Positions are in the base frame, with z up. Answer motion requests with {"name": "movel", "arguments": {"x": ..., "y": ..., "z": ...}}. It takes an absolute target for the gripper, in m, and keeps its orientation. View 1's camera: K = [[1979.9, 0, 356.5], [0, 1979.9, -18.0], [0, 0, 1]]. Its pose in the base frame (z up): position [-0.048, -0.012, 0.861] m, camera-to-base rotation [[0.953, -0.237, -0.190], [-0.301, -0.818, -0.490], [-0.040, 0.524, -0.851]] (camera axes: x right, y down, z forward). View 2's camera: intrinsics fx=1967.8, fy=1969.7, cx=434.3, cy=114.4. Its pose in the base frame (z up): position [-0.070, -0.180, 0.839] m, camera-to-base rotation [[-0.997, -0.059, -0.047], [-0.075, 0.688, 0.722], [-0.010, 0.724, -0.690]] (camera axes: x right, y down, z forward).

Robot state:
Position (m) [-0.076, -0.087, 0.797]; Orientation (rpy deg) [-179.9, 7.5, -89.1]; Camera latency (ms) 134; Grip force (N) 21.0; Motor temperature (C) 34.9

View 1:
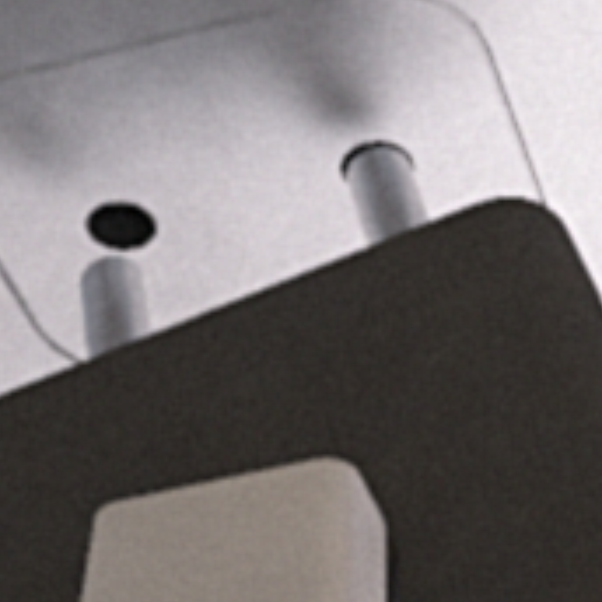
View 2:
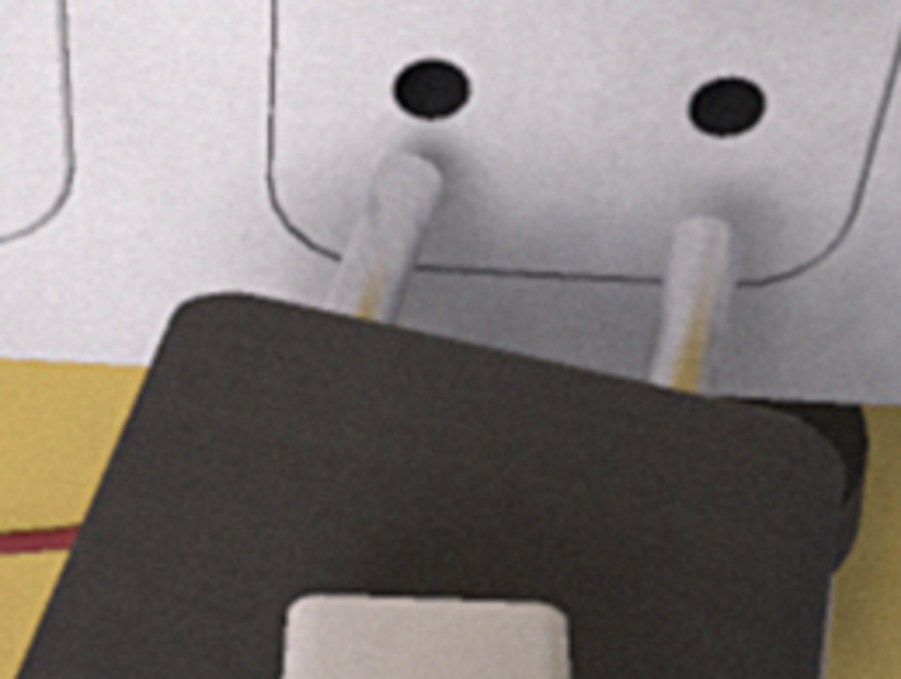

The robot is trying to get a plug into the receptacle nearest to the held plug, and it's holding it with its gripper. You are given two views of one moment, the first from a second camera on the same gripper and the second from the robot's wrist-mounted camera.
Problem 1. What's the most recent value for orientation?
[-179.9, 7.5, -89.1]
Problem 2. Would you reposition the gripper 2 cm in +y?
{"name": "movel", "arguments": {"x": -0.076, "y": -0.067, "z": 0.797}}
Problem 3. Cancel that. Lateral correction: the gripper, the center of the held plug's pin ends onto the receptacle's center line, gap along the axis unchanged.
{"name": "movel", "arguments": {"x": -0.077, "y": -0.090, "z": 0.797}}
